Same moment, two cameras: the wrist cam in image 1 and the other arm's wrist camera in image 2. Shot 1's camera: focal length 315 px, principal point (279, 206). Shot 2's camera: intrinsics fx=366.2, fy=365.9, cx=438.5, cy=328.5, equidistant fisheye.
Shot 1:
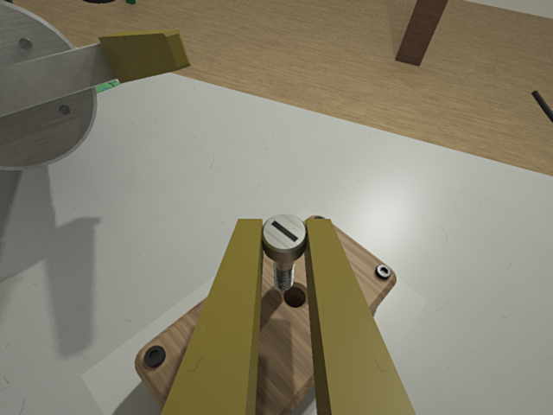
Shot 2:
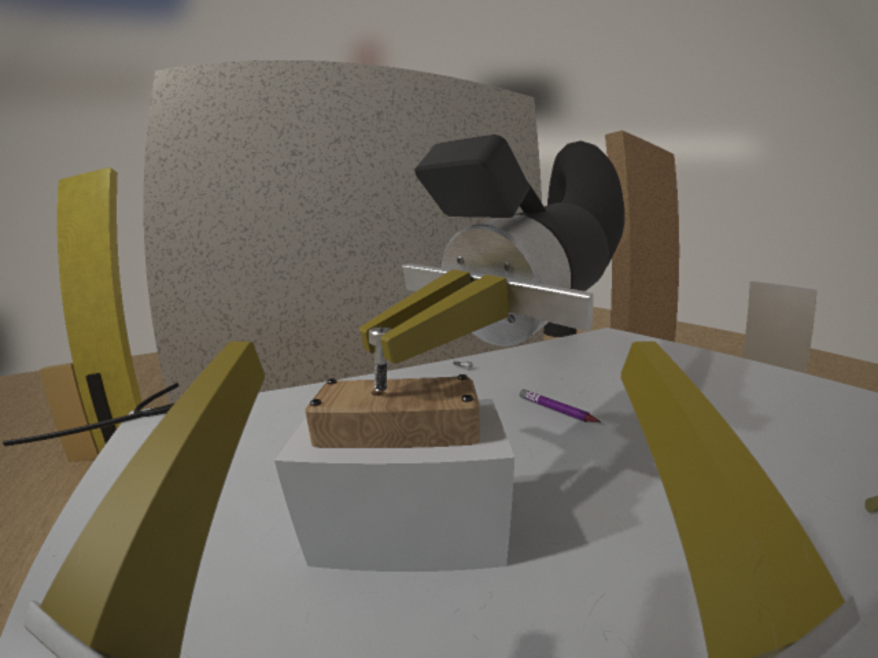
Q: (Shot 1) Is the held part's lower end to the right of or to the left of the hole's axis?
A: Left
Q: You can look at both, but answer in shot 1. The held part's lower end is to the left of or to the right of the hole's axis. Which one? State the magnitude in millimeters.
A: 4.6 mm left
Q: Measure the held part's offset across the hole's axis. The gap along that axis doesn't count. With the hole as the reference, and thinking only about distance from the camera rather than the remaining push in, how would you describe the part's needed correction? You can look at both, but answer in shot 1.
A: Closer to the camera
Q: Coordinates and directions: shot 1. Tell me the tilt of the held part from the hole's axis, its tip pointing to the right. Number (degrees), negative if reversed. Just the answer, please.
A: 5
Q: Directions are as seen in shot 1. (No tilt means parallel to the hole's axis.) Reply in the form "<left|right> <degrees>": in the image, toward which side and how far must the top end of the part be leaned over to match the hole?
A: right 5
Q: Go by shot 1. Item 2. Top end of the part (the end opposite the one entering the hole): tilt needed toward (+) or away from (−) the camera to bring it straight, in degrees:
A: -4°
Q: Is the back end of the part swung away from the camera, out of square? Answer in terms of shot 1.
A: No
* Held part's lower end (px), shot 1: (283, 282)
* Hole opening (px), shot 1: (295, 295)
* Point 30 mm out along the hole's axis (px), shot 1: (312, 240)
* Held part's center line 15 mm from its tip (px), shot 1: (283, 258)
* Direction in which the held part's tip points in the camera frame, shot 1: [0.00, 0.62, 0.78]
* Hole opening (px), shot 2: (380, 392)
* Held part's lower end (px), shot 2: (380, 389)
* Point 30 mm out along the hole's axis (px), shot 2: (374, 331)
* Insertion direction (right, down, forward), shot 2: [0.04, 0.98, 0.20]
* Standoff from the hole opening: 3.4 mm
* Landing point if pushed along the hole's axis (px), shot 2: (381, 395)
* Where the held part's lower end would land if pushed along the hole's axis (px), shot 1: (282, 287)
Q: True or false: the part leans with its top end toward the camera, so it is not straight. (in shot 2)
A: True
